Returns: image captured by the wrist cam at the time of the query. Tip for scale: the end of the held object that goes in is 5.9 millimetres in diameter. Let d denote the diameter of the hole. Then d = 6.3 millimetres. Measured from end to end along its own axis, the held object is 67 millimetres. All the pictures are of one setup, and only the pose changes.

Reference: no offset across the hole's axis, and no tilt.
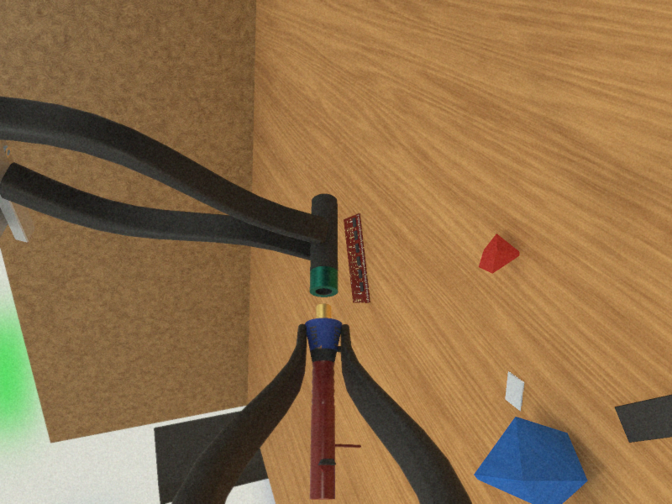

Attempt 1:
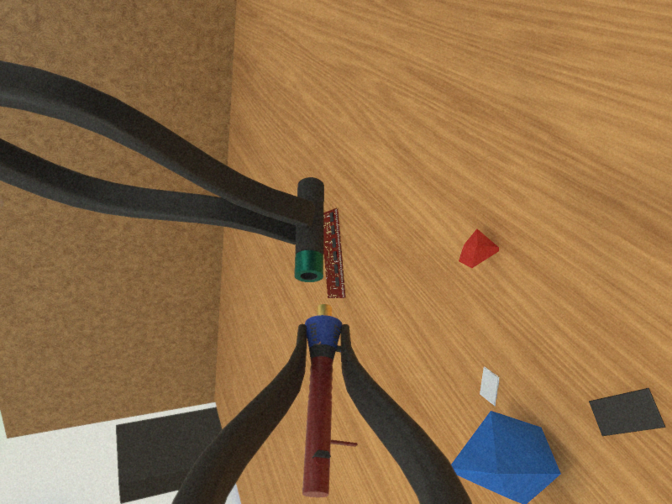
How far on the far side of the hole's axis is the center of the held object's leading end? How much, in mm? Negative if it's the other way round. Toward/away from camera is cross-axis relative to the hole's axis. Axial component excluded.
8
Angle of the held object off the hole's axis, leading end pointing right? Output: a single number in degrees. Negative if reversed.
2.2
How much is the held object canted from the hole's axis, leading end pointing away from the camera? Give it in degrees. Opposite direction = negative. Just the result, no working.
8.5
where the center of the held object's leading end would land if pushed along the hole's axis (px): [324, 285]

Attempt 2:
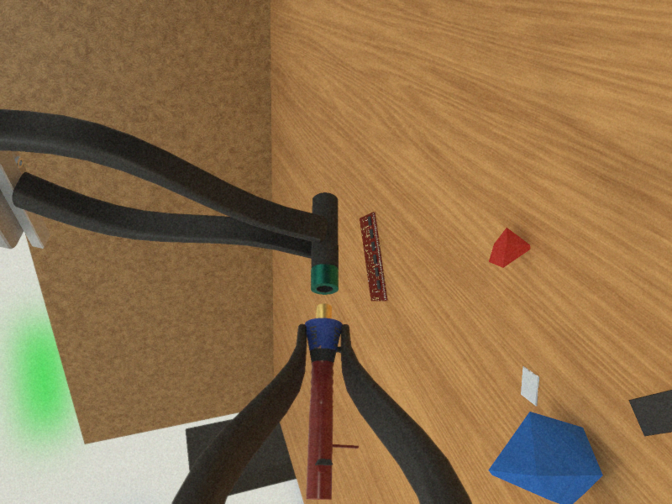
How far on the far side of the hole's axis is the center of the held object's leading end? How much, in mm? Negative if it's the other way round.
-2
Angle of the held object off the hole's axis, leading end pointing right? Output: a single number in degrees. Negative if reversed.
1.2
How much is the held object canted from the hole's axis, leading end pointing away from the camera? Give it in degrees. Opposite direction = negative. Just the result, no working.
-0.1
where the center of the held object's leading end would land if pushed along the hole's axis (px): [324, 286]
